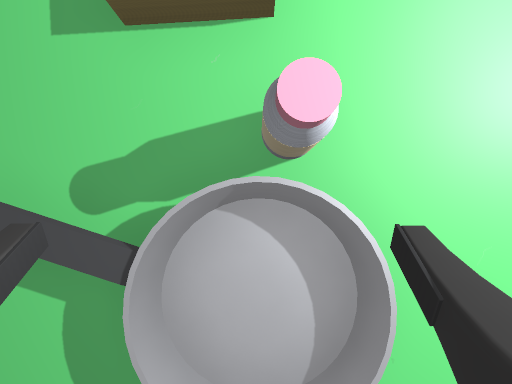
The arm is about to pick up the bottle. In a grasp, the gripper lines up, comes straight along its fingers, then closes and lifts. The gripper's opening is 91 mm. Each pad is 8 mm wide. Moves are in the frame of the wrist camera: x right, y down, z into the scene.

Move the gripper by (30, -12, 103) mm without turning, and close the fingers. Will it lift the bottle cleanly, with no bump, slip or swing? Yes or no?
No

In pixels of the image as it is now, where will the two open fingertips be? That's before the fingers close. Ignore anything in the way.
(209, 190) and (378, 191)
